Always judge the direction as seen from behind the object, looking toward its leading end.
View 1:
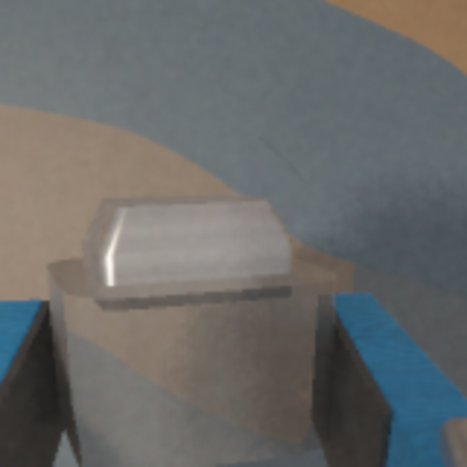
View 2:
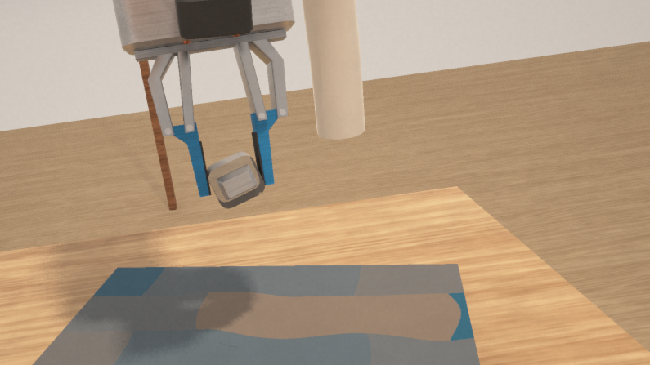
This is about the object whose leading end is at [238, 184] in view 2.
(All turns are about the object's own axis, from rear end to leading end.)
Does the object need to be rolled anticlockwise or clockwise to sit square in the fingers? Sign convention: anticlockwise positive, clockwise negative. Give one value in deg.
16
